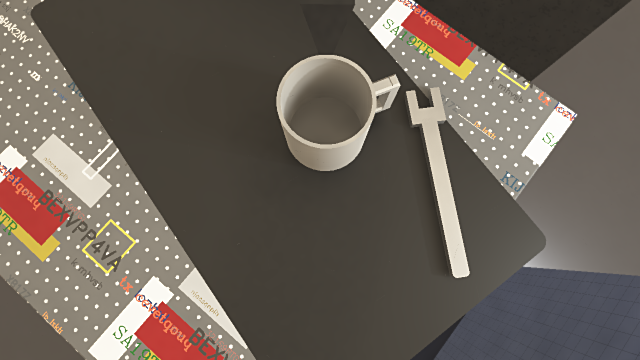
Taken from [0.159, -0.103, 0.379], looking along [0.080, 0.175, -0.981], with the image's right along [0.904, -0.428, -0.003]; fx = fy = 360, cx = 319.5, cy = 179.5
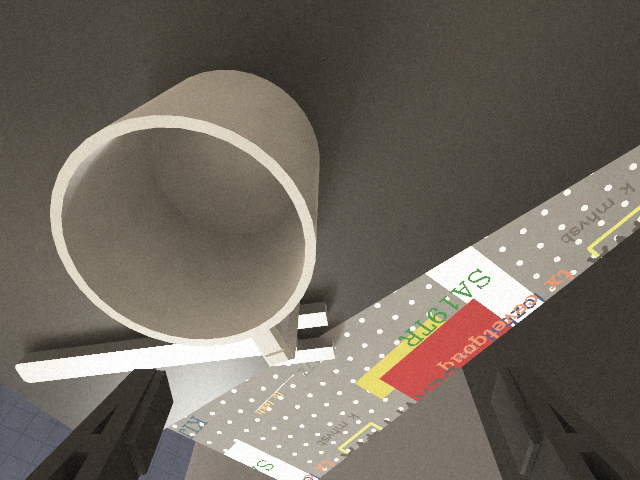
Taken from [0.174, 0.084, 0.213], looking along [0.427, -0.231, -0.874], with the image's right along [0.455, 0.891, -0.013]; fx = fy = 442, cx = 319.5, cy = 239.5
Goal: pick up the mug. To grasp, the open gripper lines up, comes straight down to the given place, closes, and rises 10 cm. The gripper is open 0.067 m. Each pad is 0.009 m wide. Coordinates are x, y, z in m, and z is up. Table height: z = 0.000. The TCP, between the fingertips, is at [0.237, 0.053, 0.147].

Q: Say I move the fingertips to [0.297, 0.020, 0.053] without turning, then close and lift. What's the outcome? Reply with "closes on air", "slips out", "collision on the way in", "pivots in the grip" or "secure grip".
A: slips out
